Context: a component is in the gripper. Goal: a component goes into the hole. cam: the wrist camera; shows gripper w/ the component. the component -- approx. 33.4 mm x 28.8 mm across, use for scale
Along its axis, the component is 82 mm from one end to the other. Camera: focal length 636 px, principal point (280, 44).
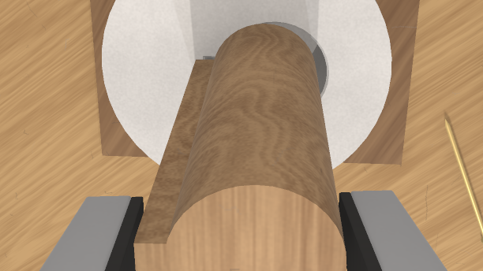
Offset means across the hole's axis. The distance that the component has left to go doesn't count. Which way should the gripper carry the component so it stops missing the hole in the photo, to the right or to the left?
It should carry it to the right.
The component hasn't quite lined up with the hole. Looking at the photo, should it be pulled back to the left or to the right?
It should be pulled back to the right.
